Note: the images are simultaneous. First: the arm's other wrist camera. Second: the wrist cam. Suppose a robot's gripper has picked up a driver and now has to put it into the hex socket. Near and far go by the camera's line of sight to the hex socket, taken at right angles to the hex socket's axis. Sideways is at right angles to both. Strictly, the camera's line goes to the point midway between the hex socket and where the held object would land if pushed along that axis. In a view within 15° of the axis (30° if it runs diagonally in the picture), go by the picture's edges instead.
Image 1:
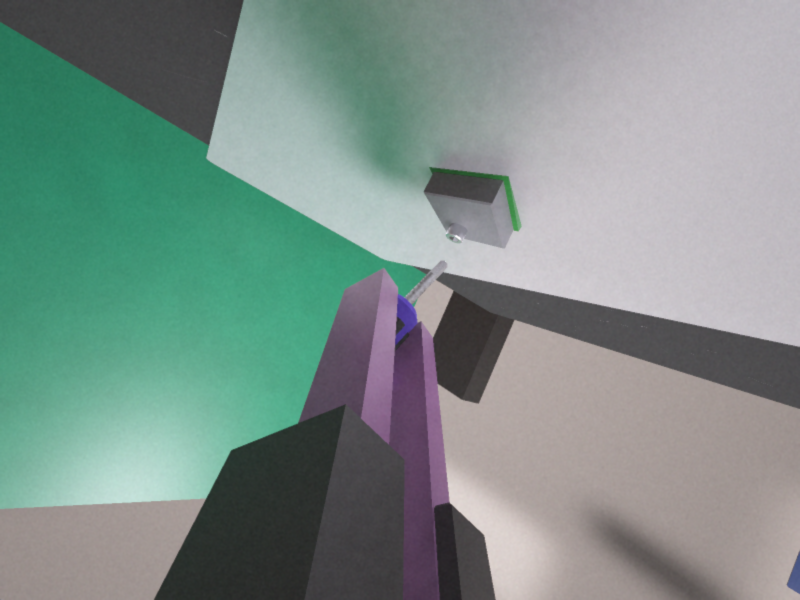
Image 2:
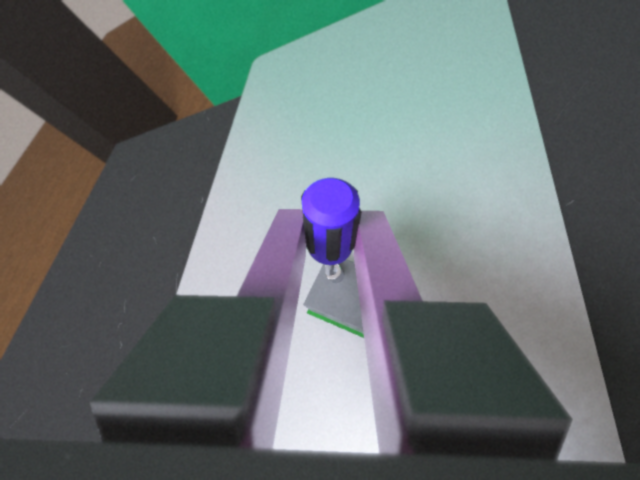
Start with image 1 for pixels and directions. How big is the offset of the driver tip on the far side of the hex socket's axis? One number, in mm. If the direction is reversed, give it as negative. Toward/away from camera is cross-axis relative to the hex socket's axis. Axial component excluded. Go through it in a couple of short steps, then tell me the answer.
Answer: Image 1: leading end at (444, 263), hex socket at (453, 239)
Image 2: leading end at (329, 271), hex socket at (332, 271)
Let g be the gap along the axis, d the offset away from image 1's camera, and s the offset to the right in image 1
s ≈ 1.3 mm
In image 1 it looks 13.1 mm out along the axis: 0.93 g + 0.36 d = 13.1
In image 2 it looks 0.9 mm out along the axis: 0.52 g + 0.85 d + 0.03 s = 0.9
Solving: g = 17.9 mm, d = -10.0 mm
Answer: -10.0
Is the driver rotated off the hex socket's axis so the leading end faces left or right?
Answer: right
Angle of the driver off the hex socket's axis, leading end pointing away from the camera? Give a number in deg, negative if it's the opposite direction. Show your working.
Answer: If it were straight, the driver would be seen about 74° from end-on
It's seen about 60° from end-on
Its tail end leans 74 - 60 = 14° toward the camera, so its leading end points away from the camera
Answer: 14
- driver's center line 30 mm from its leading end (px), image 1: (407, 302)
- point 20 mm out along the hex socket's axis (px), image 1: (438, 270)
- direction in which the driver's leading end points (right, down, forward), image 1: [0.66, -0.68, 0.33]
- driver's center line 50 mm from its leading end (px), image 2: (330, 227)
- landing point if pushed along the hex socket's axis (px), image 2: (340, 283)
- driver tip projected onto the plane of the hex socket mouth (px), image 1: (458, 234)
